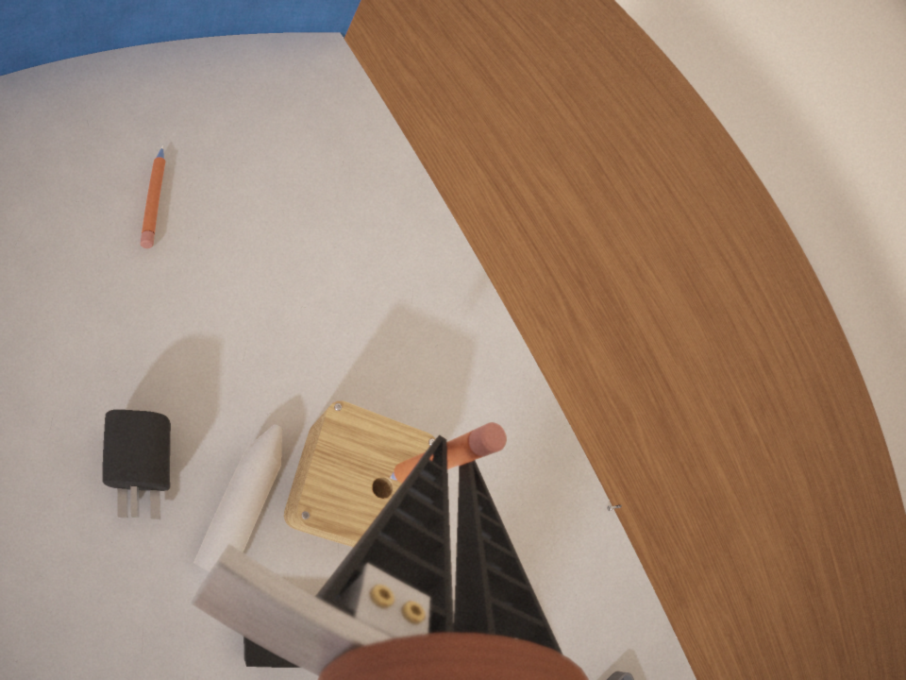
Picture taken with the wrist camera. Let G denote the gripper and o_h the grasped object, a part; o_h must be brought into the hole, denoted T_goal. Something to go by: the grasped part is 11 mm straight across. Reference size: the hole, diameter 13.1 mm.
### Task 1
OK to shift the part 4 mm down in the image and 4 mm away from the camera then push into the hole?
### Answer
Yes. It's already straight, so go ahead.
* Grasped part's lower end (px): (390, 477)
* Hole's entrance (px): (382, 487)
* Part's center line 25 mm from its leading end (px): (408, 471)
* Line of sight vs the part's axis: 22.0°
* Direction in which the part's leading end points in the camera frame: [-0.46, 0.38, 0.80]
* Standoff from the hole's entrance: 28 mm
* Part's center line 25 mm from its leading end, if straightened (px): (408, 471)
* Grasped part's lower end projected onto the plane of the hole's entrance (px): (374, 483)
